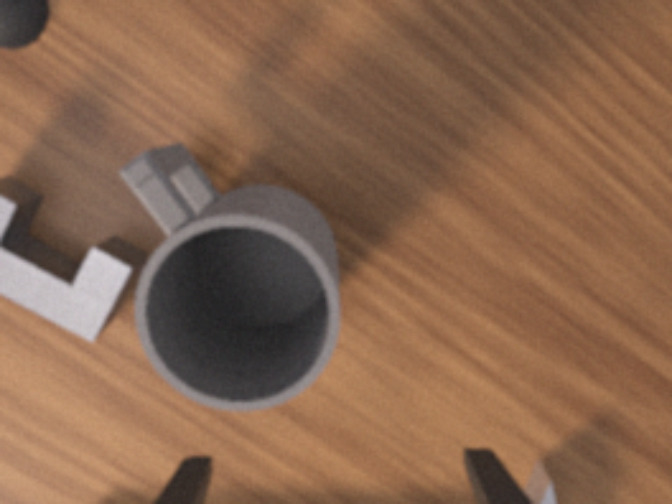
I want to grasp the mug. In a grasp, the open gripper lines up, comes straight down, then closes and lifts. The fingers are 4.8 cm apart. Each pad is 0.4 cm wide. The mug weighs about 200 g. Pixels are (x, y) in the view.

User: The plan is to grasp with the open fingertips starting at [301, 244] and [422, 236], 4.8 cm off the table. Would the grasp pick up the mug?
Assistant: Yes.
